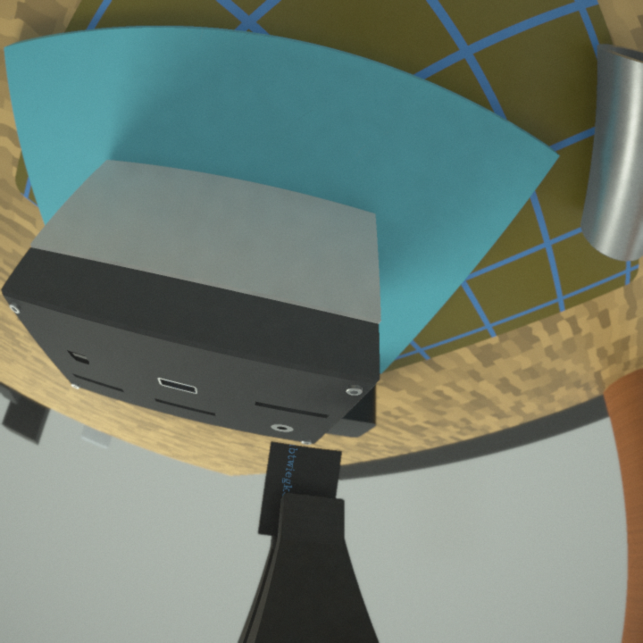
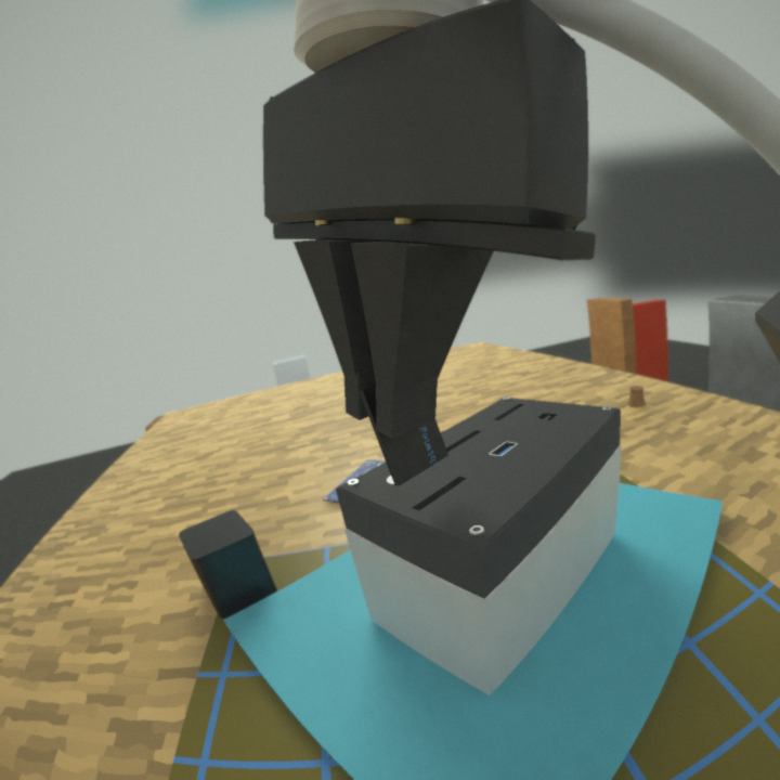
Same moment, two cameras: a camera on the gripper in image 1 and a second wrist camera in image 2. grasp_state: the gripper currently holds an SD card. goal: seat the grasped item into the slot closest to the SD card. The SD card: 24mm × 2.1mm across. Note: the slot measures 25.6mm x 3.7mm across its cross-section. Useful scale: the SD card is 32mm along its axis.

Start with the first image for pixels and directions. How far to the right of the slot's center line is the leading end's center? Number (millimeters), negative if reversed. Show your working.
Leading end at (306, 446), slot at (292, 410)
Gap along the axis ≈ 11.8 mm
Pushed straight in, it lands at (310, 413)
Its miss has a component of 18.2 px to the right
Scale that way ≈ 2.92 px/mm
Offset = 18.2 / 2.92 = 6.2 mm
Answer: 6.2
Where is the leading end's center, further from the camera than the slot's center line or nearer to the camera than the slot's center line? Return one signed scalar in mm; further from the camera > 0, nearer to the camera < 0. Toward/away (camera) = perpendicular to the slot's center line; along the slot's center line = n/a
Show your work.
The first image: leading end at (306, 446), slot at (292, 410)
The second image: leading end at (423, 470), slot at (440, 492)
Let g be the gap along the axis, d the offset away from the first image's camera, and s the offset to the right in the first image
s ≈ 6.2 mm
In the first image it looks 11.4 mm out along the axis: 0.94 g + 0.35 d - 0.01 s = 11.4
In the second image it looks -4.6 mm across the axis (right is positive): -0.81 d - 0.59 s = -4.6
Solving: g = 11.8 mm, d = 1.2 mm
Answer: 1.2
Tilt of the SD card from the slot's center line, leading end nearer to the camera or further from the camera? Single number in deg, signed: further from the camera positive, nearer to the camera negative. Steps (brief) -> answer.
If it were straight, the SD card would be seen about 76° from end-on
It's seen about 90° from end-on
Its tail end leans 90 - 76 = 14° further from the camera, so its leading end points nearer to the camera
Answer: -14
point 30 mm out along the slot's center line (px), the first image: (281, 497)
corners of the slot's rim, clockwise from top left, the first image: (255, 401), (329, 415), (326, 418), (254, 405)
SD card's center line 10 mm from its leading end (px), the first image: (302, 475)
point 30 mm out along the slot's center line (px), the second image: (428, 412)
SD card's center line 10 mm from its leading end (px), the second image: (413, 442)
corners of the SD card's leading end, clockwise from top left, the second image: (395, 486), (444, 455), (448, 455), (399, 486)
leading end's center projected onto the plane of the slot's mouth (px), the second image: (428, 500)
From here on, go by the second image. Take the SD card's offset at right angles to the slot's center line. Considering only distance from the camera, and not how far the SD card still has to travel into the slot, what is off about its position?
It is too close to the camera
